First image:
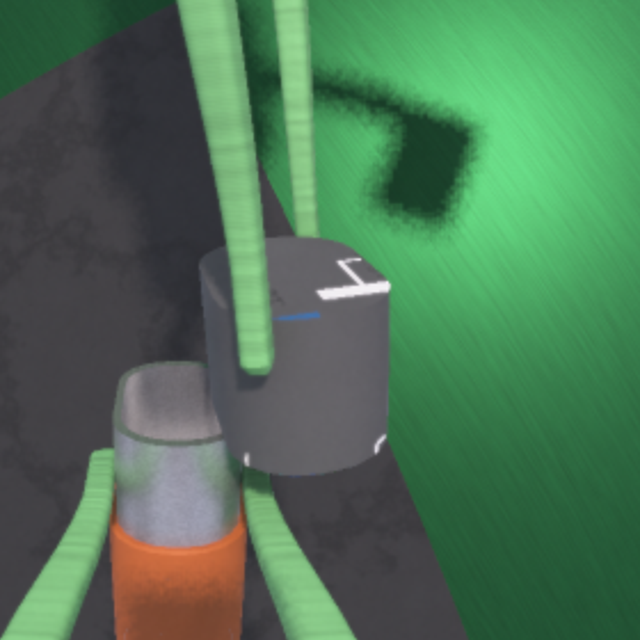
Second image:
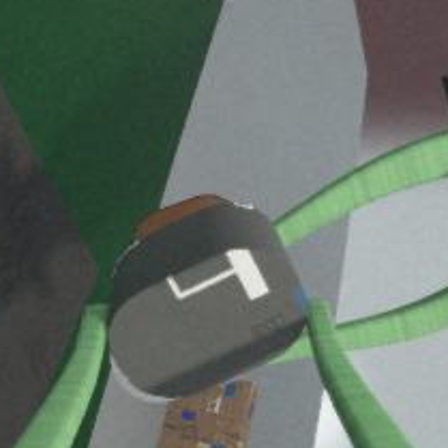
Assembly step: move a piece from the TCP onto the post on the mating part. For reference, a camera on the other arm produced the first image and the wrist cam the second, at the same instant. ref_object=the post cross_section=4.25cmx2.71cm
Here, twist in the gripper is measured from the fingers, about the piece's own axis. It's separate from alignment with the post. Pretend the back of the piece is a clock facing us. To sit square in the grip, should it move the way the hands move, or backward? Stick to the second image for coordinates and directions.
It should move the way the hands move, 24.7°.

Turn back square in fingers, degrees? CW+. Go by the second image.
+24.7°

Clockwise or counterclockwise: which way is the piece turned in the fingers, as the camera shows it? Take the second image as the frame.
counterclockwise

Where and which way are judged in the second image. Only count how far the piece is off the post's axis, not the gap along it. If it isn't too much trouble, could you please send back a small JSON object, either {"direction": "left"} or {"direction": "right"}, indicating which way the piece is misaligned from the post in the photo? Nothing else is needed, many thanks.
{"direction": "right"}

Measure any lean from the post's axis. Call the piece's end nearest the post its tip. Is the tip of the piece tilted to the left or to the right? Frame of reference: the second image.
The tip is tilted to the left.

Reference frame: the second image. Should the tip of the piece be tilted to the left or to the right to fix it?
The tip should be tilted to the right.

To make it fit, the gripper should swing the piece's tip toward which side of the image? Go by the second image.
Right

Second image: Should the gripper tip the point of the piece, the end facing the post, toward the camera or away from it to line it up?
Away from it

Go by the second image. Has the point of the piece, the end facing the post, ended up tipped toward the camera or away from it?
Toward the camera

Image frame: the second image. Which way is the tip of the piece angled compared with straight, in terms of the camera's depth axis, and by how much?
Toward the camera, 4.4°

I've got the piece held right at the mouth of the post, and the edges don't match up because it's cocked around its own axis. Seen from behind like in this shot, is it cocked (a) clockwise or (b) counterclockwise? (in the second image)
b

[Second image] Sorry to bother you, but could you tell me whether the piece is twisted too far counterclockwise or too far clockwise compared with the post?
Counterclockwise

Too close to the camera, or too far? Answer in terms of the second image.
Too close.
